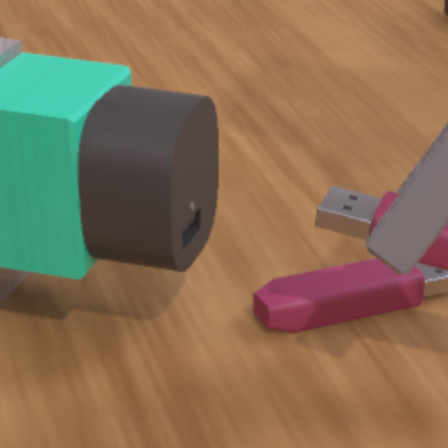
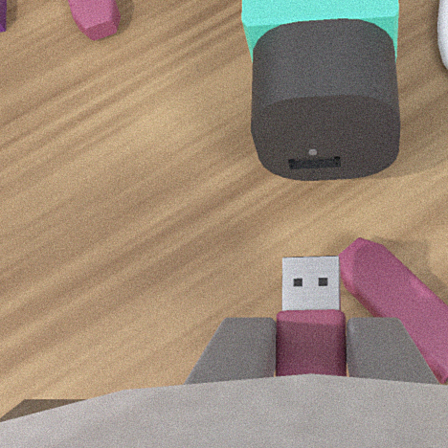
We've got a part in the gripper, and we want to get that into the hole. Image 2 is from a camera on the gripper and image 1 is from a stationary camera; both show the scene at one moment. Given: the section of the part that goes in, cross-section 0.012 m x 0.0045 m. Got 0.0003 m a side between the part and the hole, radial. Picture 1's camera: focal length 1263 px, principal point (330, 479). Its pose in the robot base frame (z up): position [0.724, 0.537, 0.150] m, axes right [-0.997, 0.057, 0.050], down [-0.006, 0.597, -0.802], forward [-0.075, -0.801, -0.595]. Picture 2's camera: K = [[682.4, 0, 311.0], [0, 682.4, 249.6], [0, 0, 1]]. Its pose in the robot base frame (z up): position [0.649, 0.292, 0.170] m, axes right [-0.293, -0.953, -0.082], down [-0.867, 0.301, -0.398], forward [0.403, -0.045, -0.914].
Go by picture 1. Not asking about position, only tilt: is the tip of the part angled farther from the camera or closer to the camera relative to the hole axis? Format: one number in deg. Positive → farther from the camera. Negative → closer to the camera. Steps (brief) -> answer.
If it were straight, the part would be seen about 79° from end-on
It's seen about 80° from end-on
Its tail end leans 80 - 79 = 1° farther from the camera, so its tip points closer to the camera
=> -1

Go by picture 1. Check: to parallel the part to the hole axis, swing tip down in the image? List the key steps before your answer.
Tip at (323, 205)
20 mm back along its center line: (413, 229)
If it were straight, that would be at (415, 219)
The difference has a component of 10.2 px down in the image
At about 4.81 px/mm, that's 10.2 / 4.81 = 2.1 mm
Its tail end leans asin(2.1 / 20) = 6° that way, so its tip points up in the image
=> Yes

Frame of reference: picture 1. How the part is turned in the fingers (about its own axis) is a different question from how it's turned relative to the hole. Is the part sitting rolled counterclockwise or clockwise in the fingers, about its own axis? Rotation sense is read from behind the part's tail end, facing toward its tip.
Counterclockwise

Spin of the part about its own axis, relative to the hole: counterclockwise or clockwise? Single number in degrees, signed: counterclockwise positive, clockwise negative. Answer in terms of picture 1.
1

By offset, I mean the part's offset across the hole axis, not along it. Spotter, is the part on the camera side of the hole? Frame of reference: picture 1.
Yes

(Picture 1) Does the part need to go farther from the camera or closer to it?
Farther from the camera, by 4.7 mm.
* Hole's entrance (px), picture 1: (191, 228)
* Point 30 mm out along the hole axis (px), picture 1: (322, 248)
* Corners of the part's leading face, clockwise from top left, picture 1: (331, 185), (328, 203), (314, 226), (317, 207)
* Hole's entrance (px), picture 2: (314, 163)
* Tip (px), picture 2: (311, 258)
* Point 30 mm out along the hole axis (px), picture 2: (316, 277)
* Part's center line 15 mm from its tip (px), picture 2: (311, 328)
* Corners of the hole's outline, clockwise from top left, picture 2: (287, 158), (340, 156), (340, 167), (290, 169)
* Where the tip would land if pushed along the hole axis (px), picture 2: (309, 140)
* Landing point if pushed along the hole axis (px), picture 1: (190, 186)
